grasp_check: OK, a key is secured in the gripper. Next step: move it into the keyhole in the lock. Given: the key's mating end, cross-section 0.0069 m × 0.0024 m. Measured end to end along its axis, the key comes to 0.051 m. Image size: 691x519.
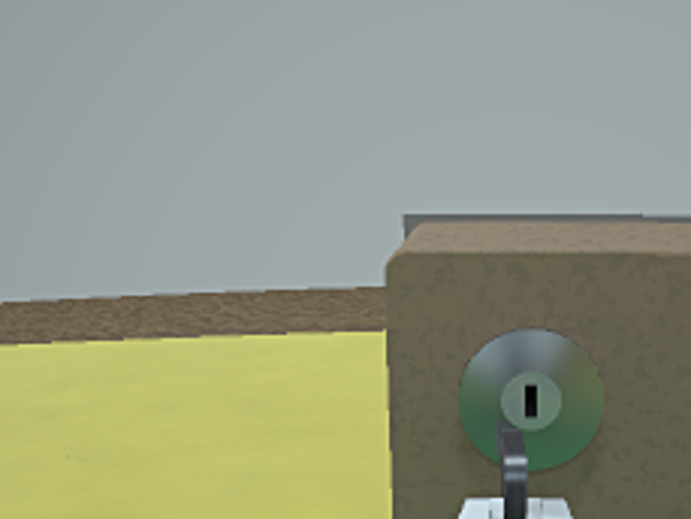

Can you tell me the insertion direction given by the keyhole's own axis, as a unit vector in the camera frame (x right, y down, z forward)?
[0.00, -0.27, 0.96]
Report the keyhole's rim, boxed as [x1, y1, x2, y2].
[524, 384, 537, 417]
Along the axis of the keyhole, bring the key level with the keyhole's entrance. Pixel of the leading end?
[501, 432]
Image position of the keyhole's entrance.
[531, 401]
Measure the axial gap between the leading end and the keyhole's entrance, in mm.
1.2 mm
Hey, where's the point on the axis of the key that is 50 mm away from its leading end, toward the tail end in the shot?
[516, 512]
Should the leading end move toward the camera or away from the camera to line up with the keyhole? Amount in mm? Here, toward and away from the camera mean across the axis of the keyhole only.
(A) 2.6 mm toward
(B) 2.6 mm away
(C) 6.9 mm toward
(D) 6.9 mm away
C
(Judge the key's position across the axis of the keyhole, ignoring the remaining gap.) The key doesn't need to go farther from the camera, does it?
No, it doesn't.
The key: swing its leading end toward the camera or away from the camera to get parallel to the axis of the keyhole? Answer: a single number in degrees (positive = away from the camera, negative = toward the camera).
-2
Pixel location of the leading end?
[501, 433]
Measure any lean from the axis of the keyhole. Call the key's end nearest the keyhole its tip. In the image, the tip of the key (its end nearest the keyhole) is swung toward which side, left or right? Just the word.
left
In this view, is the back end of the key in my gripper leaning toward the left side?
No
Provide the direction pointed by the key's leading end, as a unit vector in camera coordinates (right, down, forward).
[-0.06, -0.23, 0.97]
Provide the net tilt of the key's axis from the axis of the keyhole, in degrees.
4°
